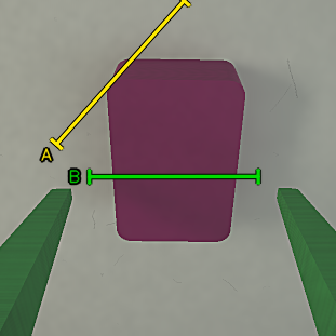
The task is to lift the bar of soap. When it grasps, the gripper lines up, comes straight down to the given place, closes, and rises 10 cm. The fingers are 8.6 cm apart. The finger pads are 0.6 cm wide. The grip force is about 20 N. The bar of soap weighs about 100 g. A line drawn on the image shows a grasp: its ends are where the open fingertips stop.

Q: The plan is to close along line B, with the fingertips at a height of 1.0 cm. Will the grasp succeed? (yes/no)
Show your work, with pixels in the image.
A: Open fingertips: (89, 176) and (258, 176)
Way in: clear.
The fingers overlap it by 1.5 cm from their tips.
Width at the pads: 5.6 cm
Once gripped, the pads press on it head-on.
Weight: about 100 g
Center of mass: (174, 154), 1.5 cm horizontally from the middle of where it's gripped
The pads can hold that.
Answer: yes
